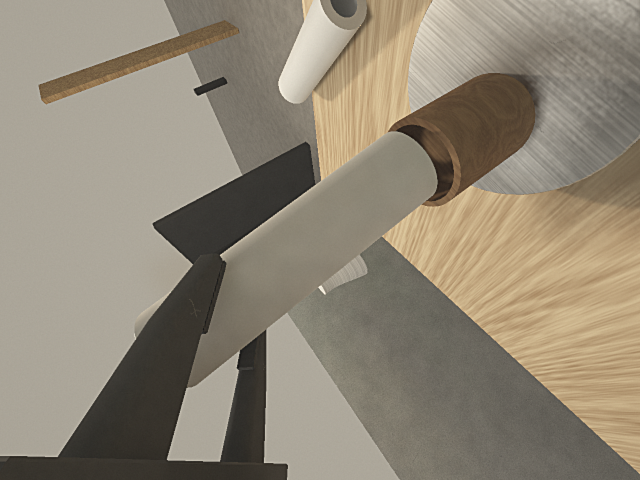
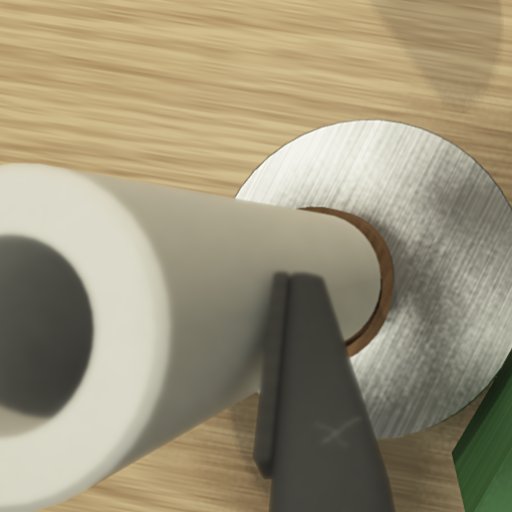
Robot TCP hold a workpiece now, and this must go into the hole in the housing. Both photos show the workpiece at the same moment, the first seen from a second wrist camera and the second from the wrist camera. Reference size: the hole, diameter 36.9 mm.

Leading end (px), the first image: [405, 167]
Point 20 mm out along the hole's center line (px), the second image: [304, 292]
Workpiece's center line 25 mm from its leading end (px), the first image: [363, 199]
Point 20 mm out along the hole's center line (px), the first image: [384, 186]
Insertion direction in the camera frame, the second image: [0.02, 0.11, 0.99]
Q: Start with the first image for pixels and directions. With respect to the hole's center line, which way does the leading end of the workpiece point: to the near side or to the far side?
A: Near side
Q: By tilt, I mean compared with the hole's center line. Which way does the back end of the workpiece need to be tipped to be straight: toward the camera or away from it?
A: The back end needs to be tipped toward the camera.
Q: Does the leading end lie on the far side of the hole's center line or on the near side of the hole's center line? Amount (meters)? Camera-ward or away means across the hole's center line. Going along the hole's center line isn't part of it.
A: 0.0005 m to the far side
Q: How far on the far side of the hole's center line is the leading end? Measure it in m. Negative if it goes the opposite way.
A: 0.0005
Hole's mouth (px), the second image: [313, 285]
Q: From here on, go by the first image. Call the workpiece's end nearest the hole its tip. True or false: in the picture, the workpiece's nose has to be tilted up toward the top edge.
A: False
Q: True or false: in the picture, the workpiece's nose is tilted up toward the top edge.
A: True
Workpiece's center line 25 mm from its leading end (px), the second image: [287, 284]
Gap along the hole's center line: 0.0054 m
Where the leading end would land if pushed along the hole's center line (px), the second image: [317, 278]
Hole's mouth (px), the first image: [417, 165]
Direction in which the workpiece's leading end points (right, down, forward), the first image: [0.78, -0.61, 0.13]
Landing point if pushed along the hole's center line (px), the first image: [414, 161]
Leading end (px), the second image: [315, 279]
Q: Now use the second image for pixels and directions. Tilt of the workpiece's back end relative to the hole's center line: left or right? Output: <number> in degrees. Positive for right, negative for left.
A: -8
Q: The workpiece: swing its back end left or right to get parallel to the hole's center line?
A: Right
